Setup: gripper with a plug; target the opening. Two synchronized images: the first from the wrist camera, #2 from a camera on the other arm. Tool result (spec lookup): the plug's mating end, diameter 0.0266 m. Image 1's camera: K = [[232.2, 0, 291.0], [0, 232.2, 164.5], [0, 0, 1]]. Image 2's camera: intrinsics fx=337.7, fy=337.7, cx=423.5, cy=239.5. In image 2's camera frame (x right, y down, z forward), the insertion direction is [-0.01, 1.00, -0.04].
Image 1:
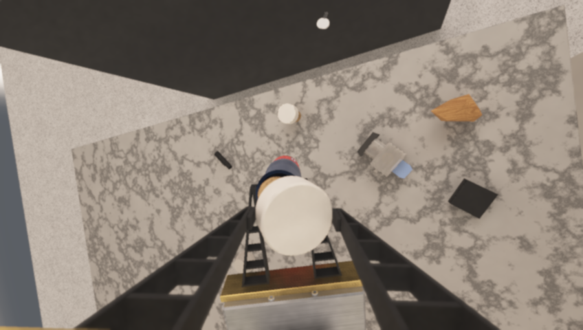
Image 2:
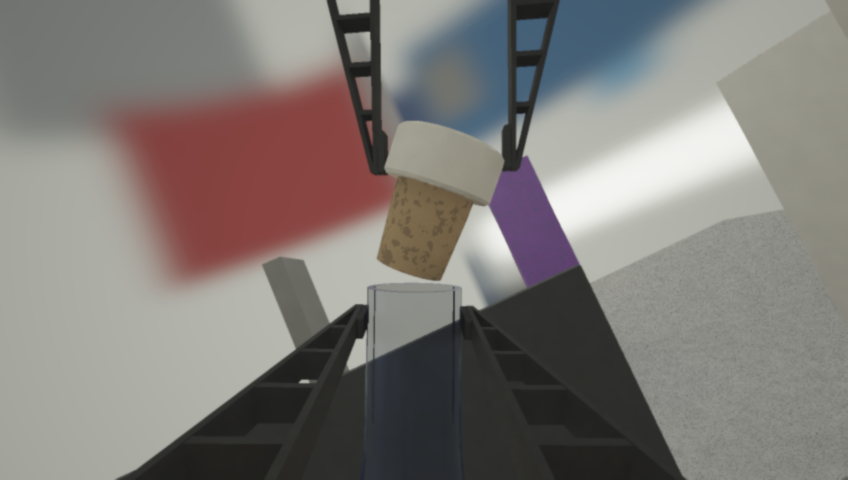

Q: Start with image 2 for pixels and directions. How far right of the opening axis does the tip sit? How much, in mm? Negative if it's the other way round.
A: -2.0

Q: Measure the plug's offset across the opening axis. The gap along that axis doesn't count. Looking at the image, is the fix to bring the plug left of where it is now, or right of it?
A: The fix is to bring it right.

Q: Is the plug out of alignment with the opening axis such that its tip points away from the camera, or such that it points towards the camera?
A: away

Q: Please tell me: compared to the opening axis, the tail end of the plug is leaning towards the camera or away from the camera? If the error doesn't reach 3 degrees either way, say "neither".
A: towards
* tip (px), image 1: [275, 194]
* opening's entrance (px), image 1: [279, 193]
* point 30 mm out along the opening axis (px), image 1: [276, 204]
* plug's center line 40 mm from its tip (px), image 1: [296, 216]
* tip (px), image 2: [409, 268]
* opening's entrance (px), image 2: [414, 286]
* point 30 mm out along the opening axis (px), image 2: [415, 199]
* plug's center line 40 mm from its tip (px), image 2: [447, 156]
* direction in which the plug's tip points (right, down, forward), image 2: [-0.32, 0.94, 0.08]
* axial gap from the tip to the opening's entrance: 6.4 mm
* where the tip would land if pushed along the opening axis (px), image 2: [408, 286]
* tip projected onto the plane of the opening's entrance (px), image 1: [276, 192]

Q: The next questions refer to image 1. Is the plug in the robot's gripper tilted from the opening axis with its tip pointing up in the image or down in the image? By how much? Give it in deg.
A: up, 5 degrees

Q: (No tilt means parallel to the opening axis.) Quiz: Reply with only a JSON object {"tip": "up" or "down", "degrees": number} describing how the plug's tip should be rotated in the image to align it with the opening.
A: {"tip": "down", "degrees": 5}
